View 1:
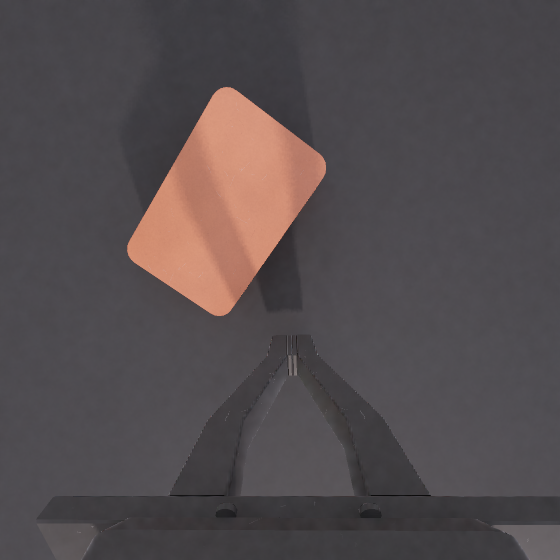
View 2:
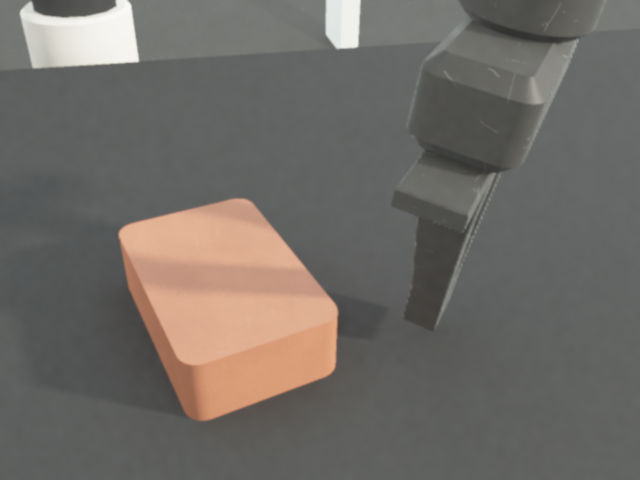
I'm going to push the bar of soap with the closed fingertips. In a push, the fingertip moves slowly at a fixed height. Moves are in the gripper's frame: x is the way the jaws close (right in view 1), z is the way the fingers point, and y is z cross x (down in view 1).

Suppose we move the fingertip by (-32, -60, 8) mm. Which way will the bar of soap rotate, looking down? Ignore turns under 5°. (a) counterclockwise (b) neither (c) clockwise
c

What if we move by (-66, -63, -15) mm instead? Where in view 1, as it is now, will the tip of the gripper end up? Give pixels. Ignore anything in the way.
(145, 248)
